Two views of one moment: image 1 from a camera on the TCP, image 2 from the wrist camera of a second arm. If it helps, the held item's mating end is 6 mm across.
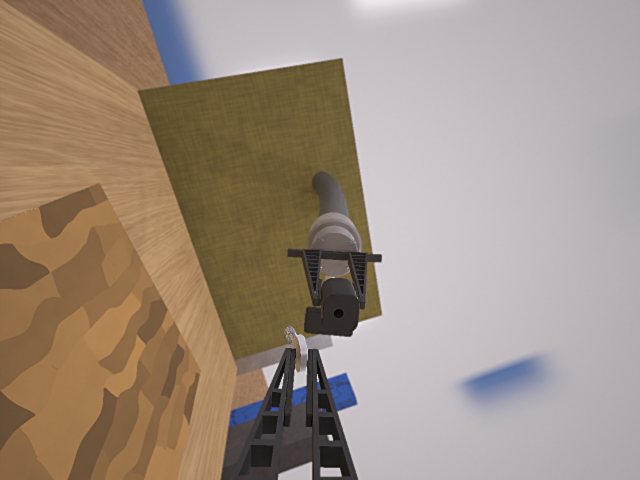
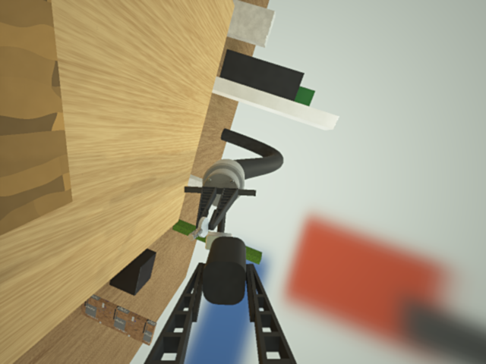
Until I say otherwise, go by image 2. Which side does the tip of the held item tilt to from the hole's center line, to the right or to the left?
Left
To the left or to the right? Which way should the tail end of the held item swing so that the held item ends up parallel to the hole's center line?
Left
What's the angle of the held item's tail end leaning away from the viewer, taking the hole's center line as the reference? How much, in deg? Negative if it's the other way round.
-7
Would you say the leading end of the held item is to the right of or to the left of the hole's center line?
Left
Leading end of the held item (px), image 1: (289, 330)
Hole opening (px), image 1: (338, 313)
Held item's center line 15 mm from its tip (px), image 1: (296, 346)
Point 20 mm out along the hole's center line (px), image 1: (342, 330)
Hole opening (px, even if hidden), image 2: (225, 255)
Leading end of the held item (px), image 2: (190, 237)
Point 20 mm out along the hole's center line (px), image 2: (228, 241)
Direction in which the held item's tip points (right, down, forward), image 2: [-0.35, 0.22, -0.91]
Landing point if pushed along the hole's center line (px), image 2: (182, 253)
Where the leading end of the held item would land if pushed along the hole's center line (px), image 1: (291, 311)
